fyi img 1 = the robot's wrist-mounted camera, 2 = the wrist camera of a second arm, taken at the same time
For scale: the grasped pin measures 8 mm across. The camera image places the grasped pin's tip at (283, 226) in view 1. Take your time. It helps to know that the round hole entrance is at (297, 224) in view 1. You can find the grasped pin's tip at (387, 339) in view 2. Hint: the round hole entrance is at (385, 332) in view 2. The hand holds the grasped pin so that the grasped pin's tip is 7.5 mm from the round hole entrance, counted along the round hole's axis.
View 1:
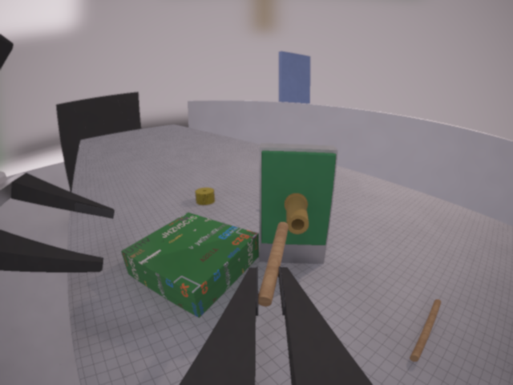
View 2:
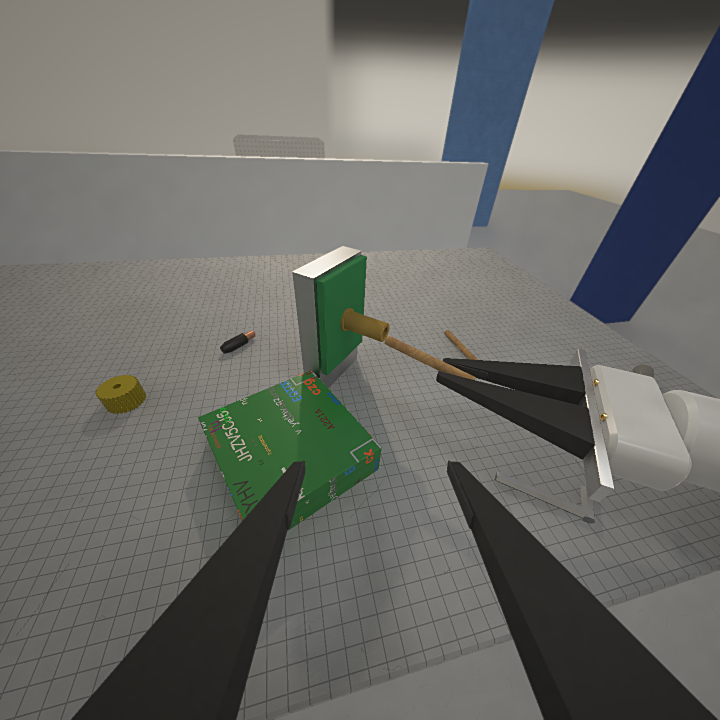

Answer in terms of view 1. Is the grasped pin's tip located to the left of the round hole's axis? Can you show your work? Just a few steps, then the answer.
Tip at (283, 226), round hole at (297, 224)
Gap along the axis ≈ 7.5 mm
Pushed straight in, it lands at (283, 221)
Its miss has a component of 14.4 px to the left
Scale that way ≈ 1.26 px/mm
Offset = 14.4 / 1.26 = 11.4 mm
=> Yes
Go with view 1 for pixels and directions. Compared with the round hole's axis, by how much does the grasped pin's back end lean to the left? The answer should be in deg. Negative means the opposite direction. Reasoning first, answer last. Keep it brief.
Tip at (283, 226)
50 mm back along its center line: (272, 269)
If it were straight, that would be at (281, 267)
The difference has a component of 9.4 px to the left
At about 1.67 px/mm, that's 9.4 / 1.67 = 5.6 mm
Its back end leans asin(5.6 / 50) = 6° that way, so its tip points to the right
=> +6
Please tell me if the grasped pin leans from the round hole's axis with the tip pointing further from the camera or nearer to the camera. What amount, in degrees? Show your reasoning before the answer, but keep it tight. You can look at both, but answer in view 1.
Tip at (283, 226)
50 mm back along its center line: (272, 269)
If it were straight, that would be at (281, 267)
The difference has a component of 2.2 px further from the camera
At about 1.29 px/mm, that's 2.2 / 1.29 = 1.7 mm
Its back end leans asin(1.7 / 50) = 2° that way, so its tip points nearer to the camera
=> Nearer, 2°
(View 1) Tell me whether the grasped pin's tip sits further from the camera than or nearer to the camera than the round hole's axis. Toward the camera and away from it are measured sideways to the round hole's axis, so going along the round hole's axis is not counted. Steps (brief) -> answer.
View 1: tip at (283, 226), round hole at (297, 224)
View 2: tip at (387, 339), round hole at (385, 332)
Let g be the gap along the axis, d the offset away from view 1's camera, and s the offset to the right in view 1
s ≈ -11.4 mm
In view 1 it looks 0.3 mm out along the axis: 0.49 g + 0.87 d + 0.05 s = 0.3
In view 2 it looks 3.5 mm out along the axis: 0.94 g + 0.21 d + 0.25 s = 3.5
Solving: g = 7.5 mm, d = -3.2 mm
=> Nearer
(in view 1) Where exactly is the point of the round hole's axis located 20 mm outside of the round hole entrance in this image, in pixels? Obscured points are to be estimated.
(298, 238)
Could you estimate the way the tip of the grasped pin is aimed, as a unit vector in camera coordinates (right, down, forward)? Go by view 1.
[0.21, -0.40, 0.89]
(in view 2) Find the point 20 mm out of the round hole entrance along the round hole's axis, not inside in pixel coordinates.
(406, 340)
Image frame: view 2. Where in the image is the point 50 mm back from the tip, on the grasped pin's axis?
(440, 366)
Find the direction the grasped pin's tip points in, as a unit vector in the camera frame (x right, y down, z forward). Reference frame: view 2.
[-0.80, -0.45, 0.39]
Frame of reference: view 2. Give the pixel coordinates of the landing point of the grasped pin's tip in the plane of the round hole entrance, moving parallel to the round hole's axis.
(379, 337)
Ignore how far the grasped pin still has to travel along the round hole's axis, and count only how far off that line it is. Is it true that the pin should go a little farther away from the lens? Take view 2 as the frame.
Yes
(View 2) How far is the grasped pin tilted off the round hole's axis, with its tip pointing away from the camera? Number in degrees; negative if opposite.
+4
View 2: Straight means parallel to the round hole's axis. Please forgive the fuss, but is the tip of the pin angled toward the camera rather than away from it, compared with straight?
No
